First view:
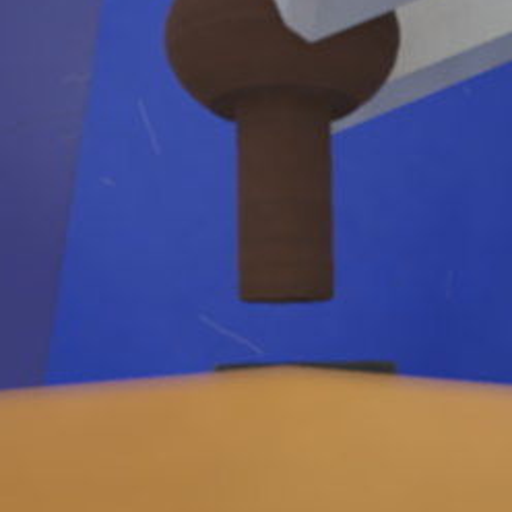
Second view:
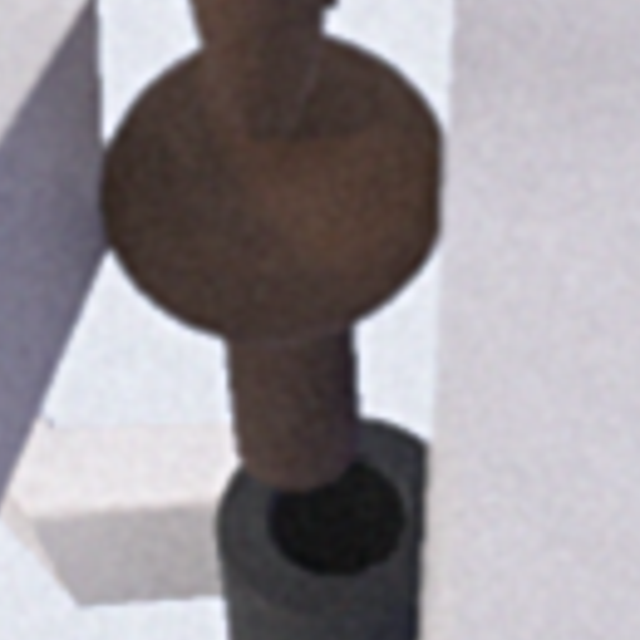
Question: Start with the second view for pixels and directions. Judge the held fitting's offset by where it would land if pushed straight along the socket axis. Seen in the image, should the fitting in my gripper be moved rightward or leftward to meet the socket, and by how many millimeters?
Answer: Rightward, 2 mm

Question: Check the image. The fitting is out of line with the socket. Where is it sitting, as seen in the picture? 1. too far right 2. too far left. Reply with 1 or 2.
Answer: 2

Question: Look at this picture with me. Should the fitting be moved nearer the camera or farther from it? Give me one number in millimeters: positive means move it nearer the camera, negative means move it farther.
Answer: +2 mm

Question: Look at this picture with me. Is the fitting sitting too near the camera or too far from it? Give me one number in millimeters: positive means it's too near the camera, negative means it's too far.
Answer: -2 mm

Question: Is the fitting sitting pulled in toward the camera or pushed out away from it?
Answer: Pushed out away from the camera, 2 mm.
